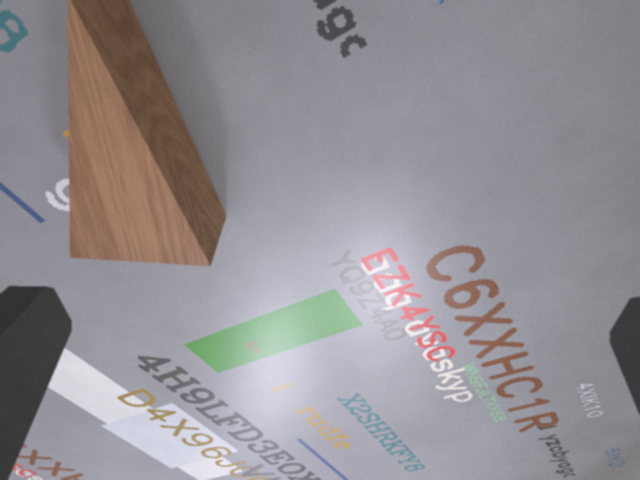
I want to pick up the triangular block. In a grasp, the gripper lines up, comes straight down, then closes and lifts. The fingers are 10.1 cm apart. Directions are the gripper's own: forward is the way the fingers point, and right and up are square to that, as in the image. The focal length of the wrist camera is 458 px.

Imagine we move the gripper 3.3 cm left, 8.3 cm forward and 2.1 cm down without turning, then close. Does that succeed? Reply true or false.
false

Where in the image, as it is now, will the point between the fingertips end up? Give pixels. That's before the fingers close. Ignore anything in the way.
[242, 169]

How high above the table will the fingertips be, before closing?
1.4 cm

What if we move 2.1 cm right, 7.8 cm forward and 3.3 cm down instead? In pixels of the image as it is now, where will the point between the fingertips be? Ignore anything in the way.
[395, 208]

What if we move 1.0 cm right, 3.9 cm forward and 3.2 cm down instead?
[369, 282]

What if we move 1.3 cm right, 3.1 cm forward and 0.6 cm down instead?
[390, 229]

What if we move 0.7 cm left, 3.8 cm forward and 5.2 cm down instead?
[311, 328]

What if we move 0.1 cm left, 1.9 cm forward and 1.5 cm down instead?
[329, 291]

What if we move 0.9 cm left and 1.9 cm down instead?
[293, 369]

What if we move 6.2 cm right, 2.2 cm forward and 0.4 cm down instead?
[620, 253]

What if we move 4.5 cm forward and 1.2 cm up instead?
[337, 134]
